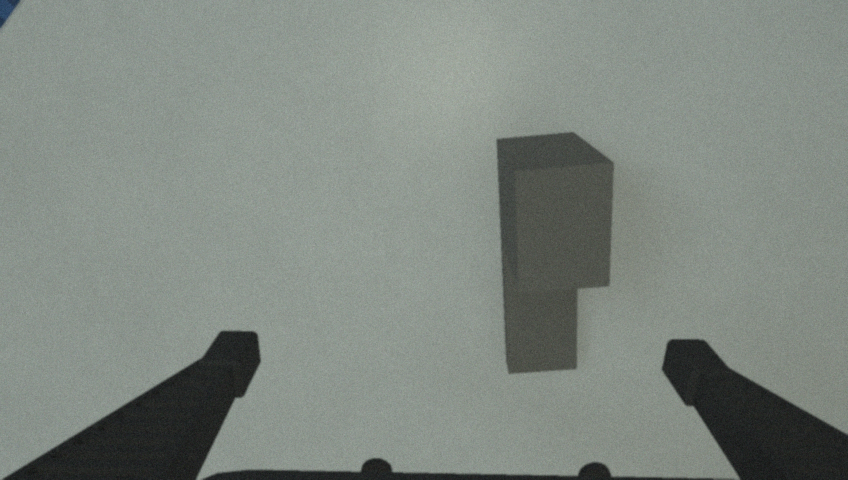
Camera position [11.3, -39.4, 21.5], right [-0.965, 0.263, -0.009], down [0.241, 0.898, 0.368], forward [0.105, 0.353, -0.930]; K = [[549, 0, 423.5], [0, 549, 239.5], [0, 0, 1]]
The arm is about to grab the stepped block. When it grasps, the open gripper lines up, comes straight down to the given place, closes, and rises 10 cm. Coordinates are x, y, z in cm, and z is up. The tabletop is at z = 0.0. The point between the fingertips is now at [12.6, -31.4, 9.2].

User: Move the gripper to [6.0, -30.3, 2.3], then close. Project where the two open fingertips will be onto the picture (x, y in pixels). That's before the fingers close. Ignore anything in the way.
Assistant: [488, 231] and [772, 236]

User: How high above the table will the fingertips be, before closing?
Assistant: 2.3 cm

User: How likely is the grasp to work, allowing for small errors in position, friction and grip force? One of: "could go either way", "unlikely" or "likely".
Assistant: likely

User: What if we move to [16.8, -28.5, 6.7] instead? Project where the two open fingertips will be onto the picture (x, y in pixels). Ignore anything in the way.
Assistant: [193, 407] and [514, 413]

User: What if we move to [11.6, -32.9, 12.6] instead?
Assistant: [228, 369] and [780, 379]

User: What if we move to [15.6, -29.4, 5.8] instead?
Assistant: [226, 361] and [539, 366]

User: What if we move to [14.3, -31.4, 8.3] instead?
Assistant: [213, 343] and [591, 351]
